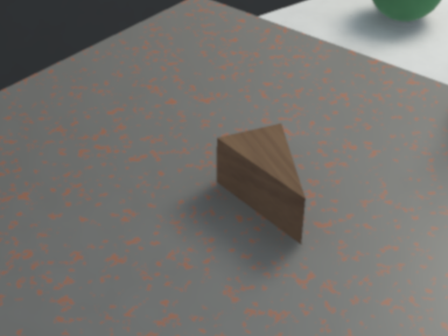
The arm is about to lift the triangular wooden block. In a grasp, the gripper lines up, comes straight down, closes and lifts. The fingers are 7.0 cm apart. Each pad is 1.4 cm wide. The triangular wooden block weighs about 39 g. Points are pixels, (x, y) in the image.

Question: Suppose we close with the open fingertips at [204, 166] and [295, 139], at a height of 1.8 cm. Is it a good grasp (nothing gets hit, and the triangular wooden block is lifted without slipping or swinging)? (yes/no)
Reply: yes
